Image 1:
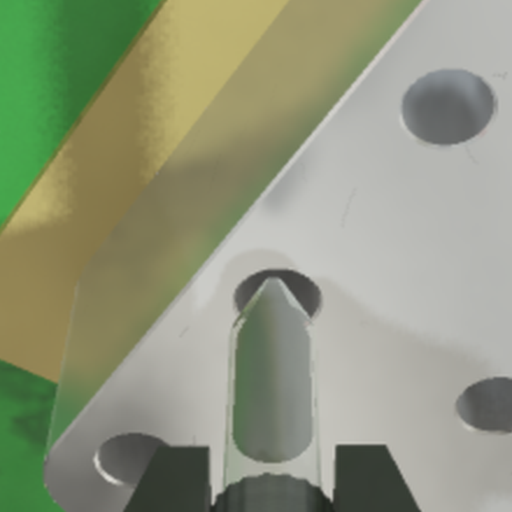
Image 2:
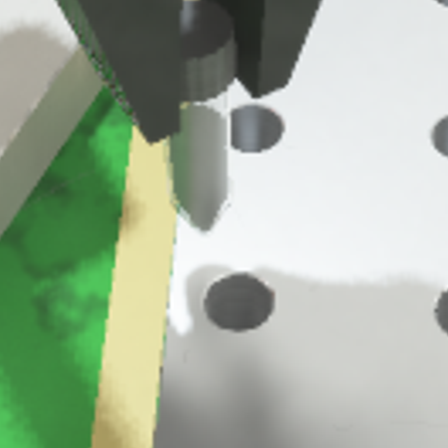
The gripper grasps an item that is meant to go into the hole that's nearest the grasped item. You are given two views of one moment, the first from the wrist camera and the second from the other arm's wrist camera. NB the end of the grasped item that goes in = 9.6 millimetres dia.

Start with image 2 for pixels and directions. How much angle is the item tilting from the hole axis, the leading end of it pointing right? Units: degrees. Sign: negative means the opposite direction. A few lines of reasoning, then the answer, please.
Leading end at (204, 230)
30 mm back along its center line: (193, 90)
If it were straight, that would be at (198, 96)
The difference has a component of 5.5 px left
At about 7.34 px/mm, that's 5.5 / 7.34 = 0.7 mm
Its rear end leans asin(0.7 / 30) = 1° that way, so its leading end points right
So: 1
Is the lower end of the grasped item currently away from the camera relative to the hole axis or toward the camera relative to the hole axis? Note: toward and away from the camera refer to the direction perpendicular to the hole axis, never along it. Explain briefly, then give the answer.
Image 2: leading end at (204, 230), hole at (238, 300)
Image 1: leading end at (273, 285), hole at (277, 302)
Let g be the gap along the axis, d the offset away from image 2's camera, and s the offset to the right in image 2
s ≈ -4.9 mm
In image 2 it looks 10.6 mm out along the axis: 0.57 g + 0.82 d + 0.01 s = 10.6
In image 1 it looks -1.9 mm out along the axis: 0.69 g - 0.64 d + 0.34 s = -1.9
Solving: g = 7.1 mm, d = 8.0 mm
So: Away
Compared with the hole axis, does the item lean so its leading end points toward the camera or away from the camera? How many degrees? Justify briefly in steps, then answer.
If it were straight, the item would be seen about 37° from end-on
It's seen about 40° from end-on
Its rear end leans 40 - 37 = 3° away from the camera, so its leading end points toward the camera
So: 3° toward
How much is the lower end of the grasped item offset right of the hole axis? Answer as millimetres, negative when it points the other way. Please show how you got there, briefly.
Leading end at (204, 230), hole at (238, 300)
Gap along the axis ≈ 7.1 mm
Pushed straight in, it lands at (205, 259)
Its miss has a component of 31.8 px left
Scale that way ≈ 6.52 px/mm
Offset = 31.8 / 6.52 = 4.9 mm
So: -4.9
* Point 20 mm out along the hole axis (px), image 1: (277, 427)
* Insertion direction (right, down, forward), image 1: [-0.03, -0.55, 0.83]
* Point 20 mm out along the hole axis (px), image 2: (237, 220)
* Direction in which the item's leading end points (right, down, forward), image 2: [0.03, 0.64, 0.77]
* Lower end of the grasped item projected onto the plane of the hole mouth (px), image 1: (273, 244)
